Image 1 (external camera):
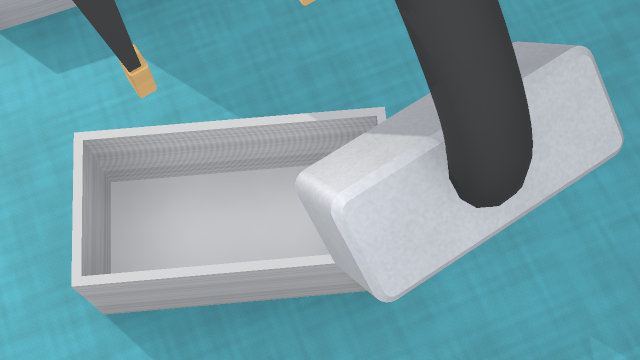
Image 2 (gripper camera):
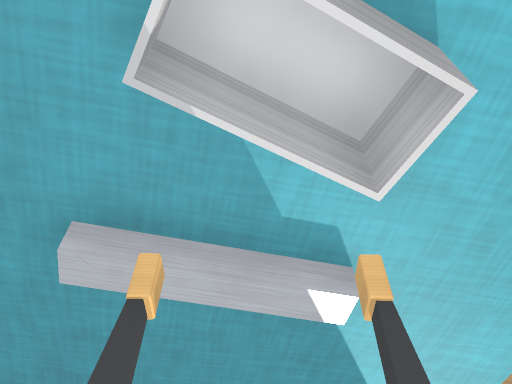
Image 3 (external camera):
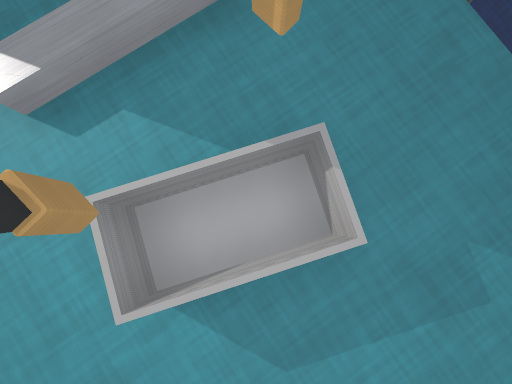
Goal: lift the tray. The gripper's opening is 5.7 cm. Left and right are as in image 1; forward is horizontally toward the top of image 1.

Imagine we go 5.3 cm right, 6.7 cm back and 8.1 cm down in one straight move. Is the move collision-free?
Yes.
